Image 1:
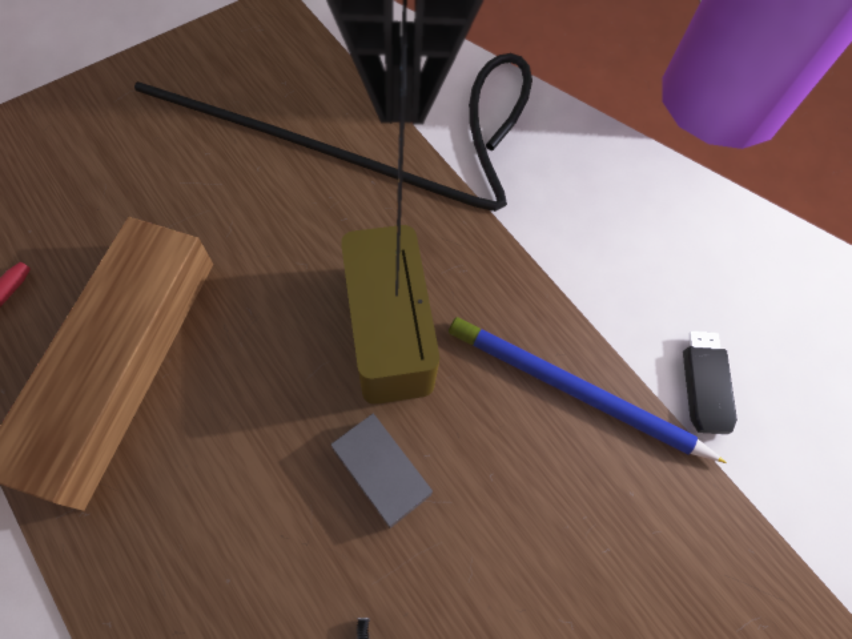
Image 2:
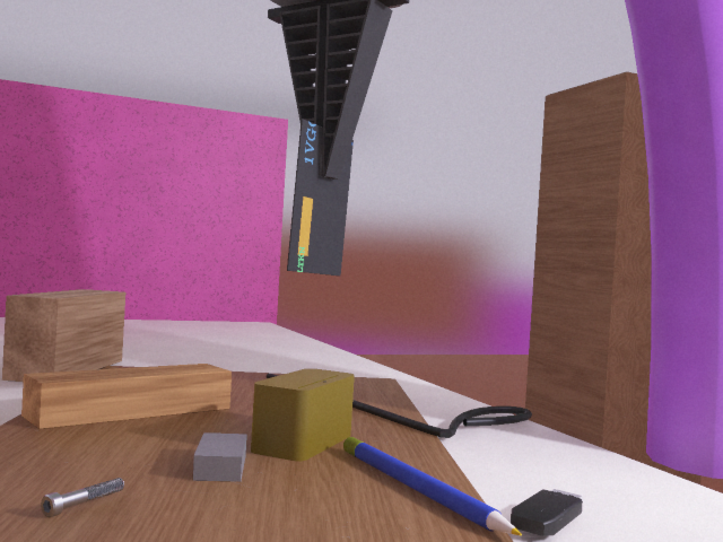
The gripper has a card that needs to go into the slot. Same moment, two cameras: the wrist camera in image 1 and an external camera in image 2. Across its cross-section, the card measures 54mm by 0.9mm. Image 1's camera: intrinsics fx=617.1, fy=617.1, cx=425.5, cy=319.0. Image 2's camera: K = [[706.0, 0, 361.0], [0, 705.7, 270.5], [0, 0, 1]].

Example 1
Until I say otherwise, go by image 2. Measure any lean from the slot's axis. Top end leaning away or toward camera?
away
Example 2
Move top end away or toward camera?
toward
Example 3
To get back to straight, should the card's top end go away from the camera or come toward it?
Toward
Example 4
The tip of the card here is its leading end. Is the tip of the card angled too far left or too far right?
Too far left
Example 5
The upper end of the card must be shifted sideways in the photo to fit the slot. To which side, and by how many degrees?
Left, 2°
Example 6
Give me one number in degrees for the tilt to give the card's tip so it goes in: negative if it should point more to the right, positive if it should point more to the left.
-2°
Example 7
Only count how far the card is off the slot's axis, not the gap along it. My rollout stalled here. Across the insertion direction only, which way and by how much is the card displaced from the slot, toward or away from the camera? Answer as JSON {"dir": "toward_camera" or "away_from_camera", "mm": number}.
{"dir": "away_from_camera", "mm": 2.6}
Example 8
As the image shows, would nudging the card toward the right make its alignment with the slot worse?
No
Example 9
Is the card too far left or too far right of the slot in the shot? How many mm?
Left, 6.2 mm
